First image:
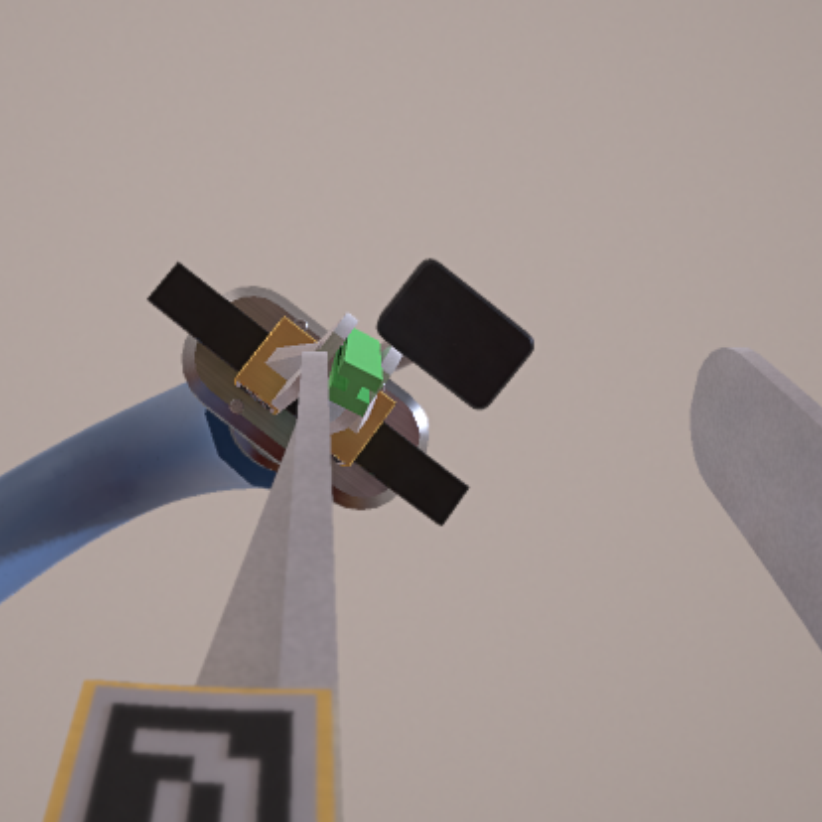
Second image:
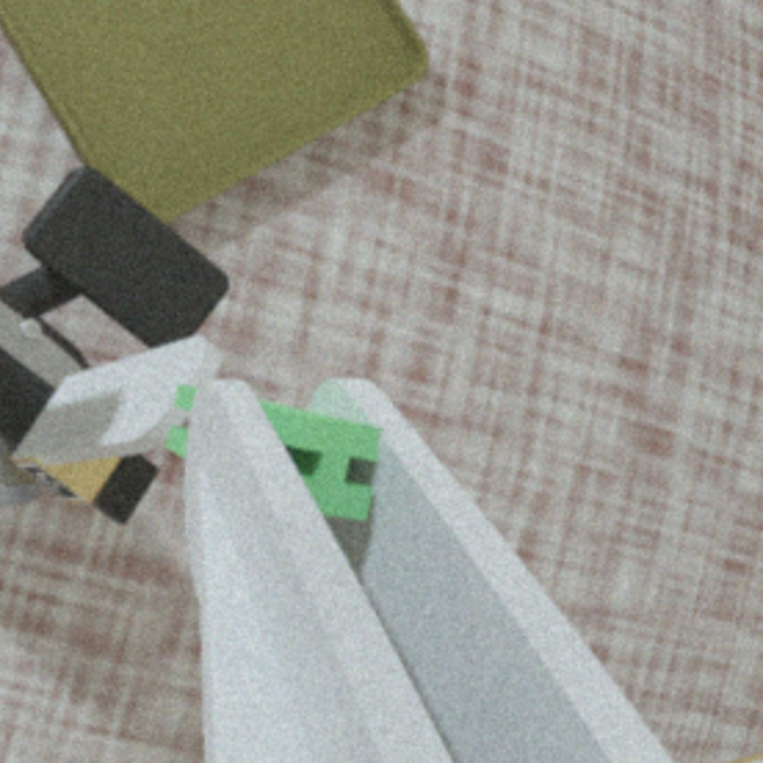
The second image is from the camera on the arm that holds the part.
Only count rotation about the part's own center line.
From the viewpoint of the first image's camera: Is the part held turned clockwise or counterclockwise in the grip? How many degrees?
Counterclockwise, 10°
